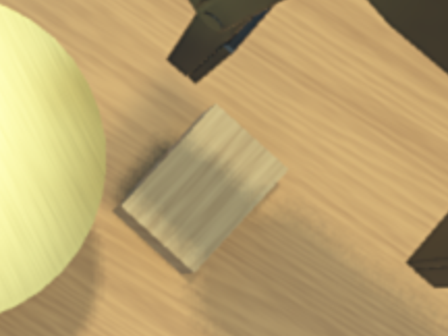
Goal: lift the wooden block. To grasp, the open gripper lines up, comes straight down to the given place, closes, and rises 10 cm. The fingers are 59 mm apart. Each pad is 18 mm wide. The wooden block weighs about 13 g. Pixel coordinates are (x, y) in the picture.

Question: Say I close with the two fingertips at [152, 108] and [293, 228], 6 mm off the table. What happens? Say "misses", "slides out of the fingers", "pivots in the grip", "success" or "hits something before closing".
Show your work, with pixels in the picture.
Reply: Way in: clear.
The fingers overlap it by 10 mm from their tips.
Width at the pads: 30 mm
Once gripped, the pads press on it head-on.
Weight: about 13 g
Center of mass: [198, 190], 11 mm horizontally from the middle of where it's gripped
The pads can hold that.
Answer: success
